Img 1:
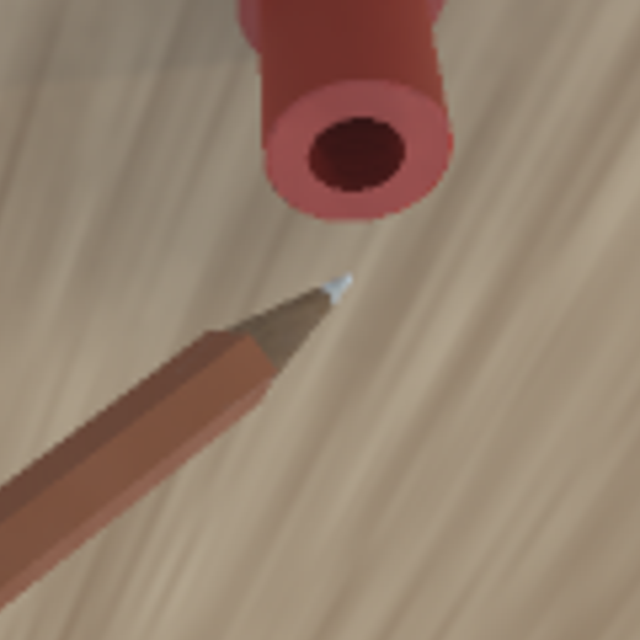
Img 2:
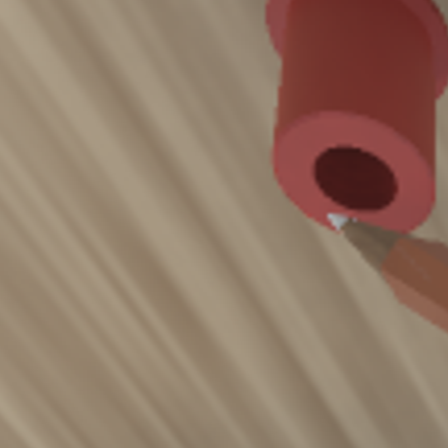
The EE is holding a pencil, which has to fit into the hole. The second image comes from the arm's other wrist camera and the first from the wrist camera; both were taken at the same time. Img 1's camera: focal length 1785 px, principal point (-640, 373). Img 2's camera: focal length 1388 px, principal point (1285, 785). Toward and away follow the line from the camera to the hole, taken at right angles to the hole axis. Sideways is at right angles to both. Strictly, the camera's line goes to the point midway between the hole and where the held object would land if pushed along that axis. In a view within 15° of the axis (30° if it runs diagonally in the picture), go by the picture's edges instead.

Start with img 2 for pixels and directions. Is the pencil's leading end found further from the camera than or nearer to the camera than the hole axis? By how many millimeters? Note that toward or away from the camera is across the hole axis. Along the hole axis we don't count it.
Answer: Nearer, 3.6 mm
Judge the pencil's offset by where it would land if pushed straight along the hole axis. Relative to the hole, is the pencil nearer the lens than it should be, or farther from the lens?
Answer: Nearer
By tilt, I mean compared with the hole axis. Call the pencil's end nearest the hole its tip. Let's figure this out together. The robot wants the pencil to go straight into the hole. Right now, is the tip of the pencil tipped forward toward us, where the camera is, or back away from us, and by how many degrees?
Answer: Back away from us, 20 degrees.
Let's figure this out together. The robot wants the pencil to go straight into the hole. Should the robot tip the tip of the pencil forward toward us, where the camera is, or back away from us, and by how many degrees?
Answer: Forward toward us, 20 degrees.
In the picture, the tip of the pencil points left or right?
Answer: left
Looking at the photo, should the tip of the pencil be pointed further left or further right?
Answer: It should be pointed further right.
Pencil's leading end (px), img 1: (348, 278)
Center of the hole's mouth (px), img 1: (356, 155)
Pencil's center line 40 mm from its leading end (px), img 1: (62, 499)
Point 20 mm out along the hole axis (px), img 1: (369, 280)
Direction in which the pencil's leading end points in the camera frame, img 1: [0.79, -0.45, 0.43]
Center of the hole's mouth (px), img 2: (355, 179)
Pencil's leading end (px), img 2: (331, 216)
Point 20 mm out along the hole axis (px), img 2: (351, 284)
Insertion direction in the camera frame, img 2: [-0.33, -0.78, 0.53]
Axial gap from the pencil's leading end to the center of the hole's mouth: 14.0 mm
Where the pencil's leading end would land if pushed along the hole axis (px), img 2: (335, 144)
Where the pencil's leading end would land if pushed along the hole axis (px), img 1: (340, 192)
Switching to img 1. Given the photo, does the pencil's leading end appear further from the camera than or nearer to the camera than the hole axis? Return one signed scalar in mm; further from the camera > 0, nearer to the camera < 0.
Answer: 3.8
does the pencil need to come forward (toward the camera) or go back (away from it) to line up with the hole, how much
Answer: forward, 3.8 mm
